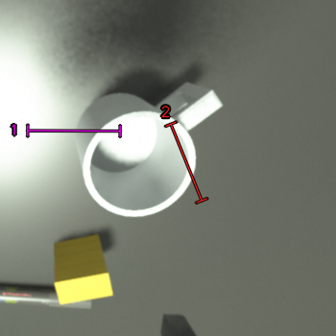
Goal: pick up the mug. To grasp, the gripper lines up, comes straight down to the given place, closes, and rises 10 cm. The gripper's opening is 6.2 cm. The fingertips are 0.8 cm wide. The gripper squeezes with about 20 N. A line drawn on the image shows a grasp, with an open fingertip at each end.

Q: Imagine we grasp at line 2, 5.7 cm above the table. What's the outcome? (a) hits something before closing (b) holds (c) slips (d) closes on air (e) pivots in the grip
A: a
